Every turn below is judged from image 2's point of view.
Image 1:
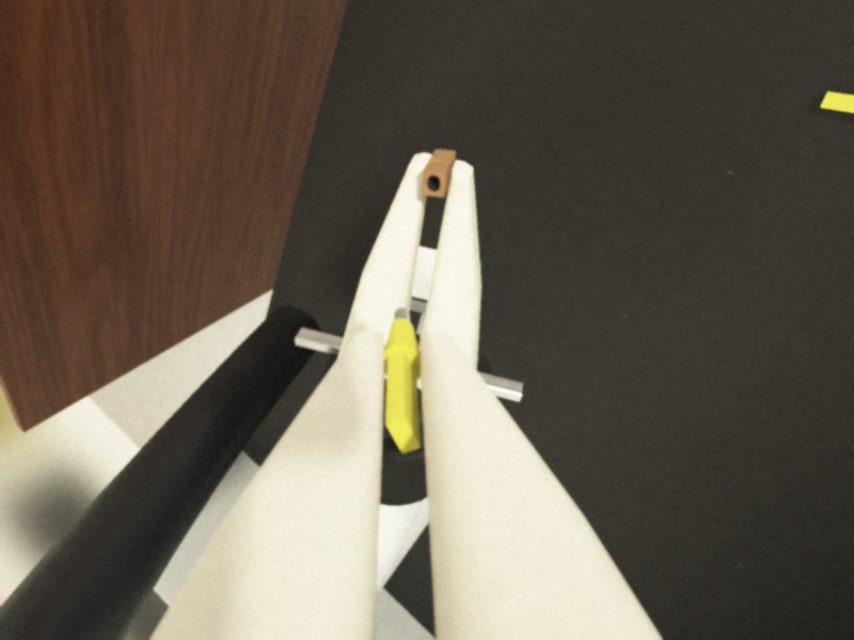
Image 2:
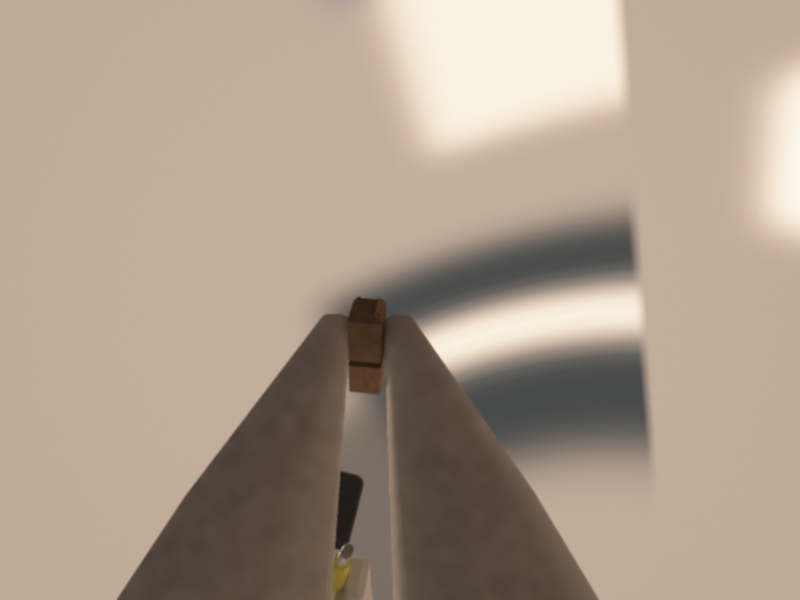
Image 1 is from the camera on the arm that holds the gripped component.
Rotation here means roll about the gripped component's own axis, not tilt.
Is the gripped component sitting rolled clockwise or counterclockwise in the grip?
Clockwise
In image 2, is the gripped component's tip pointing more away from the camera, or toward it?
Toward
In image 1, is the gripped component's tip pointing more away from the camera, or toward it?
Away
